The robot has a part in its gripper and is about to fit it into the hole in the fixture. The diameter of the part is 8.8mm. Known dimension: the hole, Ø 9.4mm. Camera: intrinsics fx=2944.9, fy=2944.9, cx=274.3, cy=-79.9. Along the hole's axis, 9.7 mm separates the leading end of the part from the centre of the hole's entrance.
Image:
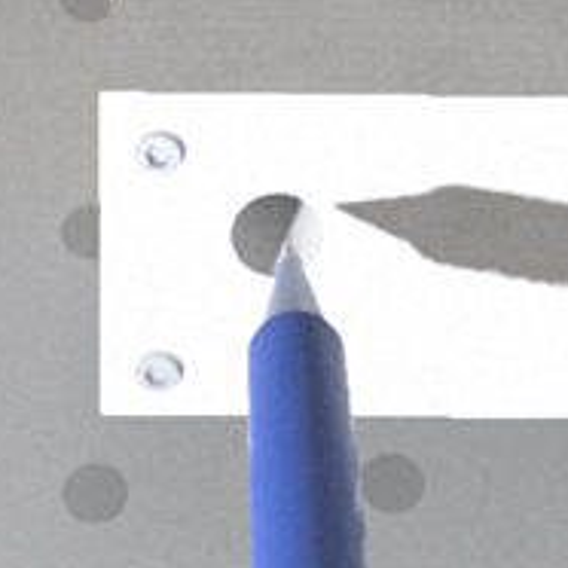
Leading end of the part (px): [288, 243]
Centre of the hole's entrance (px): [277, 235]
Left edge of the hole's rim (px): [229, 237]
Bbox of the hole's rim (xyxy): [229, 191, 325, 278]
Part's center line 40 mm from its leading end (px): [303, 471]
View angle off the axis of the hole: 27°
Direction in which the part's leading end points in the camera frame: [-0.03, -0.36, 0.93]
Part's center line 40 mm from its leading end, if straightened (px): [298, 469]
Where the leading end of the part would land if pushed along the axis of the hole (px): [286, 197]
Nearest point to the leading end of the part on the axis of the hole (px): [279, 282]
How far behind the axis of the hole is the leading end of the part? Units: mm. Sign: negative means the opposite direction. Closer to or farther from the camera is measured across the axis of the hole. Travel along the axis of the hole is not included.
-4
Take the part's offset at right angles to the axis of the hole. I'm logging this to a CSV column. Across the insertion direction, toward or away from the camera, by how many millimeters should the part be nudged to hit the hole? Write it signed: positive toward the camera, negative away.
-4
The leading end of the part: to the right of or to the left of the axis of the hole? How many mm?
Right, 1 mm
